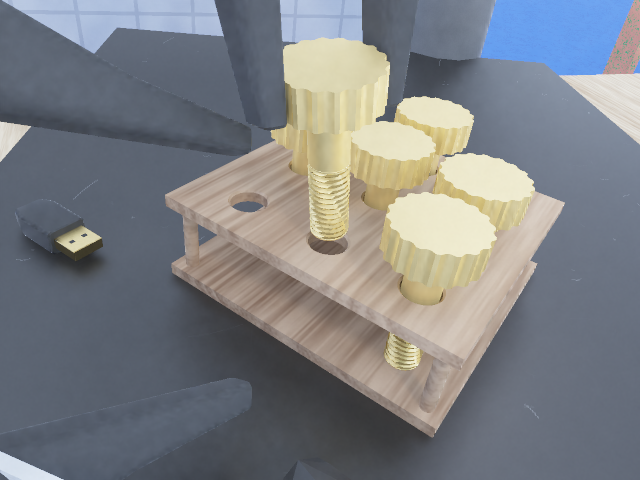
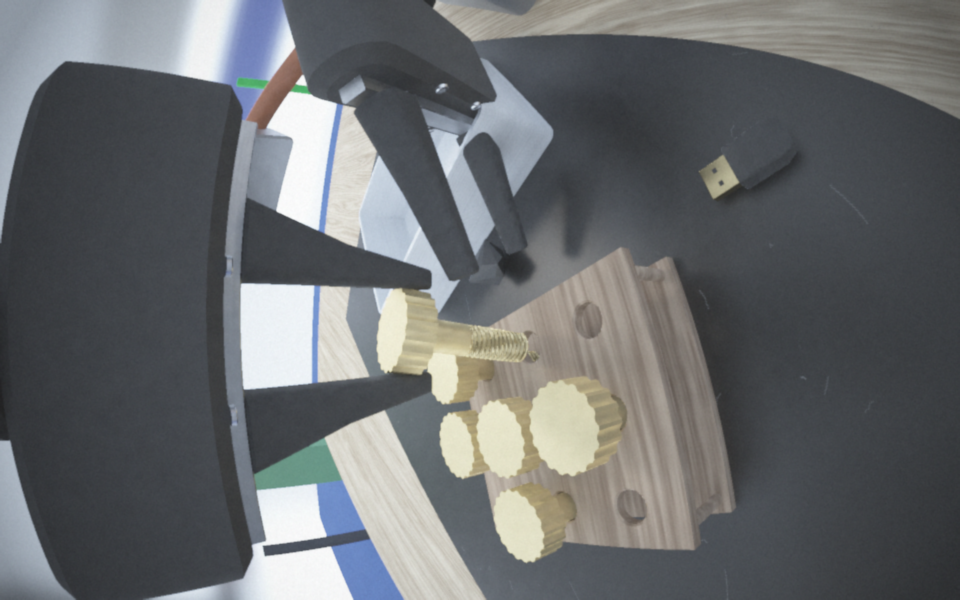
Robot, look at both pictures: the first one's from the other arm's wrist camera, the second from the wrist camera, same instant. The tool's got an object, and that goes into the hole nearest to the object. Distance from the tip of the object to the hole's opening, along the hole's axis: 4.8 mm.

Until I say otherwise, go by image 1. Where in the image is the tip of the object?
[329, 228]

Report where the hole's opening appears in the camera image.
[328, 240]

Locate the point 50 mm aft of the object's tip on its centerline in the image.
[328, 76]

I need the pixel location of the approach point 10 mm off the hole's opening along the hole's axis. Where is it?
[331, 214]

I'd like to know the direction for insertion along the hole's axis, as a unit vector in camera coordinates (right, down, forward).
[-0.10, 0.79, 0.60]

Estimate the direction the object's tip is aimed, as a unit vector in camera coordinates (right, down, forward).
[0.01, 0.72, 0.70]

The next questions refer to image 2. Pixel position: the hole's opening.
[528, 347]

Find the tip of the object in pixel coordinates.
[519, 347]

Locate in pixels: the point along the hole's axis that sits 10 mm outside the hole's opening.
[509, 349]

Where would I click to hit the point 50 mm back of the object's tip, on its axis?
[400, 330]

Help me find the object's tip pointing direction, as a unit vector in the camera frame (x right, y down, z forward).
[0.84, 0.16, 0.52]

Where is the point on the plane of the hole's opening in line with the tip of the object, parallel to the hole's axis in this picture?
[528, 347]

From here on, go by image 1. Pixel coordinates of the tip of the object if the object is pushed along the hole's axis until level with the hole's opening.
[327, 240]

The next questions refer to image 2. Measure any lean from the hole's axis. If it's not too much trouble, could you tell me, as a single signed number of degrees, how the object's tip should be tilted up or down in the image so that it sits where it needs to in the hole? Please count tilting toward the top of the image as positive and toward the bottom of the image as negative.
+9°

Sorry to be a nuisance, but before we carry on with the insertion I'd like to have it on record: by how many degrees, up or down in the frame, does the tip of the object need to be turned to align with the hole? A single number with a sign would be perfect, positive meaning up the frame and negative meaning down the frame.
+9°

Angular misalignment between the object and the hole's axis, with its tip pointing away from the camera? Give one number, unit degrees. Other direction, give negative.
-1
